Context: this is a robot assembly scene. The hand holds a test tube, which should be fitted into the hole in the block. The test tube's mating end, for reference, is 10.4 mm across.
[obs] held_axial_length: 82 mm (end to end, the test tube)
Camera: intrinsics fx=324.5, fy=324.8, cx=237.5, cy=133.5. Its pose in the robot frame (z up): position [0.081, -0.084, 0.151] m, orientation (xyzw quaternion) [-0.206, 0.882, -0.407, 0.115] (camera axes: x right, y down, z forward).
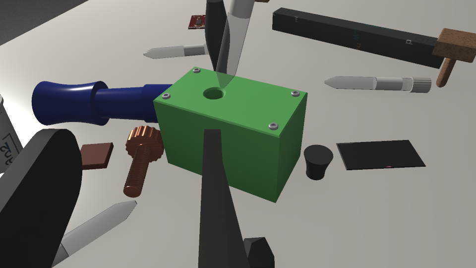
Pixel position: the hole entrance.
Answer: (214, 93)
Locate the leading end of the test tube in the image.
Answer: (222, 86)
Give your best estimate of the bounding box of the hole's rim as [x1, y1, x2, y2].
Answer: [204, 88, 223, 98]
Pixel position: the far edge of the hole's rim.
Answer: (214, 88)
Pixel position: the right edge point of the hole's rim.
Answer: (223, 92)
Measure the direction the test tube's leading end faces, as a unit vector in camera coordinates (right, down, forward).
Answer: [-0.22, 0.73, 0.65]
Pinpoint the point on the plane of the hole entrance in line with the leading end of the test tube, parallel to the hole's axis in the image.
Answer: (223, 100)
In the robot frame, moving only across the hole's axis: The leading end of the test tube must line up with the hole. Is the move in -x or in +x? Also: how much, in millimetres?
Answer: 9 mm +x
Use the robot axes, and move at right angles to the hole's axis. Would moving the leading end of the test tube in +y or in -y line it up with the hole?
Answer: -y
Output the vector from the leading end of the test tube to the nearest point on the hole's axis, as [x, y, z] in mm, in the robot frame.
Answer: [8.6, -4.8, 0.0]
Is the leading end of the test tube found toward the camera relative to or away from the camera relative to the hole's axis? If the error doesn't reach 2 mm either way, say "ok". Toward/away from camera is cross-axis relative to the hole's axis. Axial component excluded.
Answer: toward
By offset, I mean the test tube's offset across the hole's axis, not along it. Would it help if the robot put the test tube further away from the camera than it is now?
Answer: Yes
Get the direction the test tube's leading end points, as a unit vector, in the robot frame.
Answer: [0.24, 0.09, -0.97]
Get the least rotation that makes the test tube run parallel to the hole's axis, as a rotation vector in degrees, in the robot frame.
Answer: [-5, 14, 0]
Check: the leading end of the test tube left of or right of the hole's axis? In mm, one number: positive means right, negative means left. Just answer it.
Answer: 5
